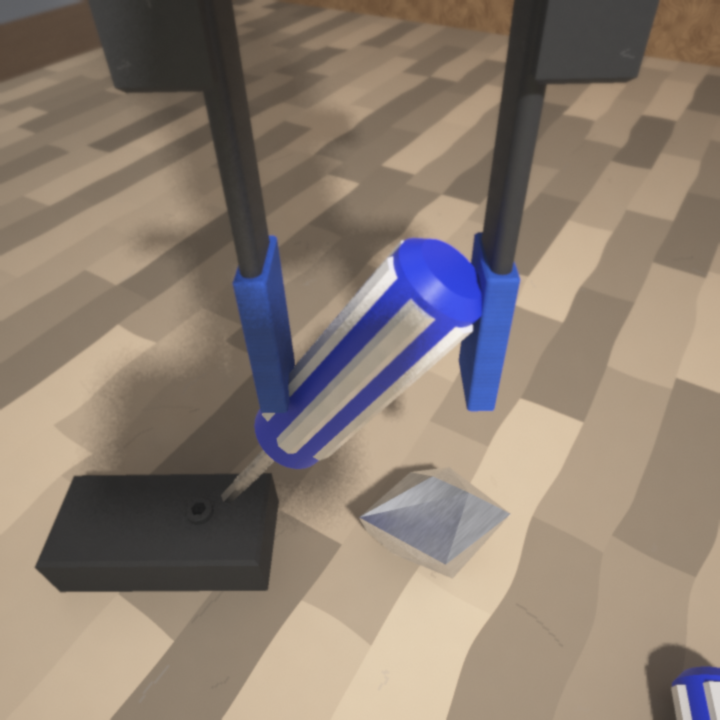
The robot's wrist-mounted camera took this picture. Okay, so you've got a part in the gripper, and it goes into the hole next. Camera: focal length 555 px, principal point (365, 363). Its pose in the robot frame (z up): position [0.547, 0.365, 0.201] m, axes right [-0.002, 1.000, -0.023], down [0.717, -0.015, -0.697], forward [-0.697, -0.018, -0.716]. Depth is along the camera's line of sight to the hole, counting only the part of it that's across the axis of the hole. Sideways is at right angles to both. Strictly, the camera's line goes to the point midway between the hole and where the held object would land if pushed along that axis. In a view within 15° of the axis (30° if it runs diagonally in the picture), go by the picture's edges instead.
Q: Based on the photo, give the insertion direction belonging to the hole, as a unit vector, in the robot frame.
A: [0.00, 0.00, -1.00]
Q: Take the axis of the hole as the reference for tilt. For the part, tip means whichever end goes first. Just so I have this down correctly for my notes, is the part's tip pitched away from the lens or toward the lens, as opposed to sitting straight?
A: Away
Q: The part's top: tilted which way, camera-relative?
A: Toward the camera.
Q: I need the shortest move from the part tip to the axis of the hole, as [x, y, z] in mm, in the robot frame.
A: [-0.4, -11.1, 0.0]
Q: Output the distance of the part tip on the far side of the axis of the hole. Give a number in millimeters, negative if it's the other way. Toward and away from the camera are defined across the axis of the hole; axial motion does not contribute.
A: -6
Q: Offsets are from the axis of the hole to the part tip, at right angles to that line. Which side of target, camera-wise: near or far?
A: Near.
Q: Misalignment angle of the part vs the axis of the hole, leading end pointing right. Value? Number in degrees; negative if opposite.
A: -28
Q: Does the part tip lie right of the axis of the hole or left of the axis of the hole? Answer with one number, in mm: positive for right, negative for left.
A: 9
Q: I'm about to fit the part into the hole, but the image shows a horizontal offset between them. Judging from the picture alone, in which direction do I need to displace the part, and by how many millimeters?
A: Left, 9 mm.
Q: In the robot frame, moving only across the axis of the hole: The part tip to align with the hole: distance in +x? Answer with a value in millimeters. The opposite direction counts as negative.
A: 0
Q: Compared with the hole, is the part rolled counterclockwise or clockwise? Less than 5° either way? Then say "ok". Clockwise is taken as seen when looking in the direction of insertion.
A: ok
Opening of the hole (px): (198, 508)
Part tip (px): (227, 497)
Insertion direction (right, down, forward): [0.02, 0.70, 0.72]
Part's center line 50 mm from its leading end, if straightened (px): (187, 393)
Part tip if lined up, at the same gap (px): (192, 496)
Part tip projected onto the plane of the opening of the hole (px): (232, 509)
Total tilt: 34°
